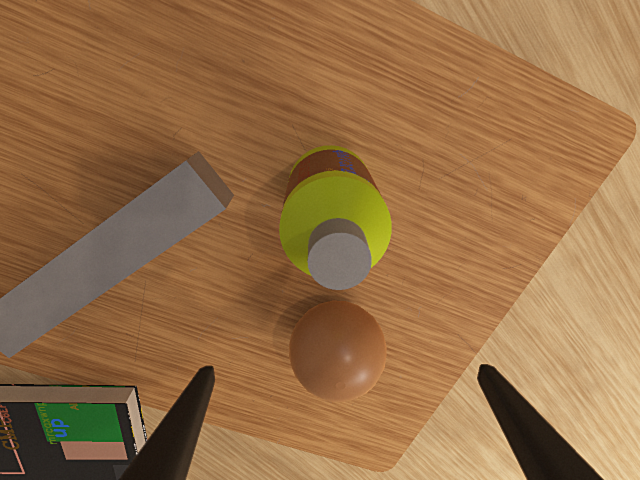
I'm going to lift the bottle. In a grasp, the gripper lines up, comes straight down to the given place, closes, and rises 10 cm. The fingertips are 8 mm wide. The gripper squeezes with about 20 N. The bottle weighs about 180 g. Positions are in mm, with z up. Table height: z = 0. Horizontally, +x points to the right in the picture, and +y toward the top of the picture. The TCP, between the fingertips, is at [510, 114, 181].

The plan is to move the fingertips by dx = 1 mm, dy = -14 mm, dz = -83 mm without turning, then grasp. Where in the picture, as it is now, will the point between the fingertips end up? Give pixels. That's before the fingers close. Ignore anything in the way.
[335, 275]

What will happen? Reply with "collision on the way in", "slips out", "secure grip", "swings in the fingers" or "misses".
slips out

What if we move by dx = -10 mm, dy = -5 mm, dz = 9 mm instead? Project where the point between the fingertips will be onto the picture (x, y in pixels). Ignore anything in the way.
[311, 408]

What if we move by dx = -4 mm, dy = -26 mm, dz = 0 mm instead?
[332, 437]

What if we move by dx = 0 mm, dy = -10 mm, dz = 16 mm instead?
[350, 444]

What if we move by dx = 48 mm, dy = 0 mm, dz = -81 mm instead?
[434, 251]

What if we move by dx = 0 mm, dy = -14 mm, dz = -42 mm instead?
[337, 325]
